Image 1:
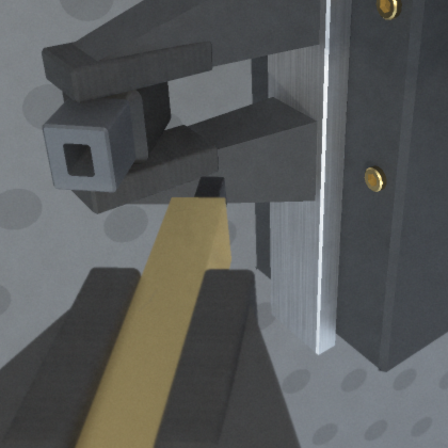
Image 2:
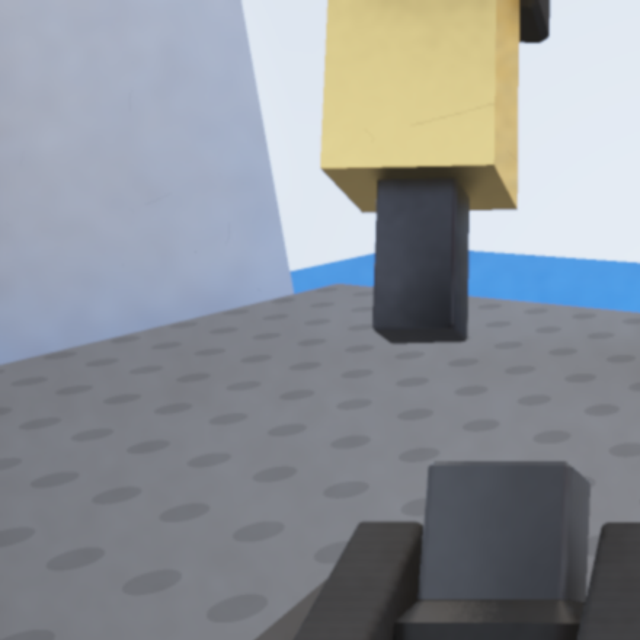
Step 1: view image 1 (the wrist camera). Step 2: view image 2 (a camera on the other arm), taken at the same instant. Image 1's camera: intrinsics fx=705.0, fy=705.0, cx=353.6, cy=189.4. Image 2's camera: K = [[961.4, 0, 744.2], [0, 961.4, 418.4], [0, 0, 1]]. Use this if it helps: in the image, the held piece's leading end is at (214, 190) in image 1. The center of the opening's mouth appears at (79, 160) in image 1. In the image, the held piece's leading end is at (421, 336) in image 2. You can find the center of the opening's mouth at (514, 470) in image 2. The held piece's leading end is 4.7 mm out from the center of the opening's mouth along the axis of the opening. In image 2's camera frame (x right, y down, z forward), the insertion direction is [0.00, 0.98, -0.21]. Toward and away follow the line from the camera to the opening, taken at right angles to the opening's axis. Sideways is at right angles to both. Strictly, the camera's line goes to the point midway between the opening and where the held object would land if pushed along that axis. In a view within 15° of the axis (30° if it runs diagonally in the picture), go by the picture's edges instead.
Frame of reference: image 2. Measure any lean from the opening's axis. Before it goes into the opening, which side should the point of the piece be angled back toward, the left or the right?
It should be angled back toward the left.
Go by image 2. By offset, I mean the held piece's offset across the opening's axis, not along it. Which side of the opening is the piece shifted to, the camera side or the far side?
The camera side, 19.6 mm.
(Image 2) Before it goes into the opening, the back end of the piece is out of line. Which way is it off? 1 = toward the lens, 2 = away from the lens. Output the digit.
1
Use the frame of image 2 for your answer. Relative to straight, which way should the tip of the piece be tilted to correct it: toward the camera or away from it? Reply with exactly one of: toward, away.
toward
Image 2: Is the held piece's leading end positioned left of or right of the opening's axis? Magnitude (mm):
left, 6.6 mm
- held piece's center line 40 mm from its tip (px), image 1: (143, 428)
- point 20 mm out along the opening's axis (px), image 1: (17, 239)
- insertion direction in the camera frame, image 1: [0.04, -0.52, 0.86]
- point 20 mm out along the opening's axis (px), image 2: (527, 233)
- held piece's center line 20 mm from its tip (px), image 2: (428, 27)
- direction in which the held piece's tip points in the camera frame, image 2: [0.03, 0.98, -0.17]
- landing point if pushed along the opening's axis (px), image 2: (415, 413)
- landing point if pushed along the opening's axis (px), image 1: (220, 173)
